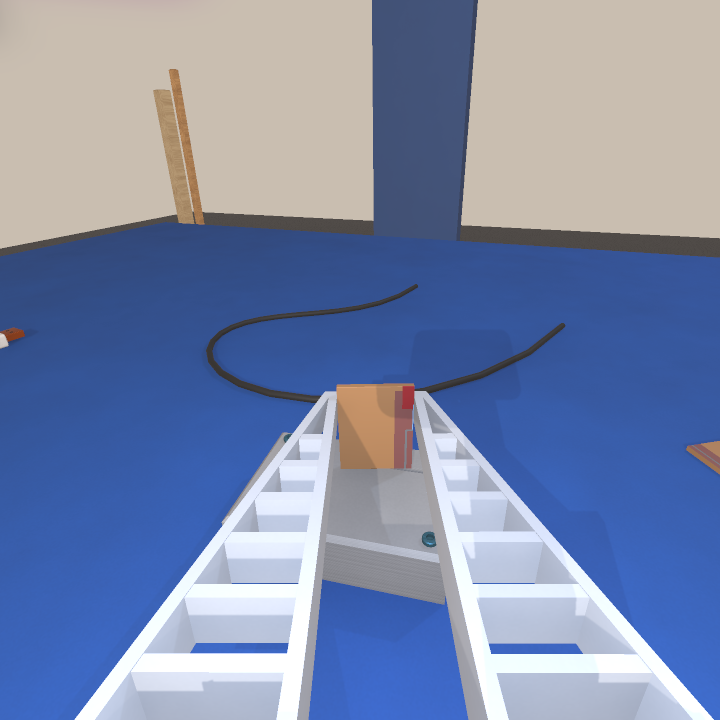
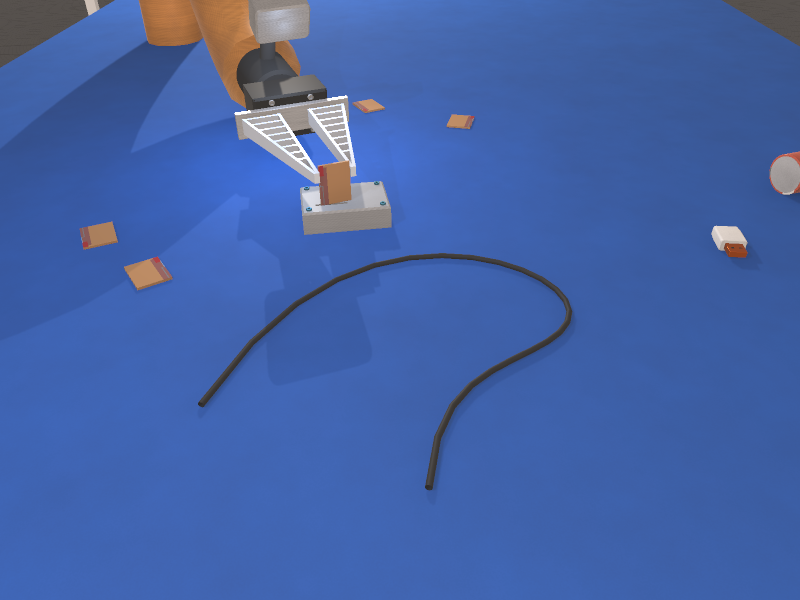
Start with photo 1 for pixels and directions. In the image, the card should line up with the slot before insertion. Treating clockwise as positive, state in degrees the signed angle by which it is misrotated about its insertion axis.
-13°
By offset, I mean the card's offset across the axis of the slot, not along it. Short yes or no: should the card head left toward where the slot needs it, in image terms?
No
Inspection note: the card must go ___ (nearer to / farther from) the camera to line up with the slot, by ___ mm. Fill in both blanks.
Farther from, 0.8 mm
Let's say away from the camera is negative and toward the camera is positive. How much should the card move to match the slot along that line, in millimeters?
-0.8 mm
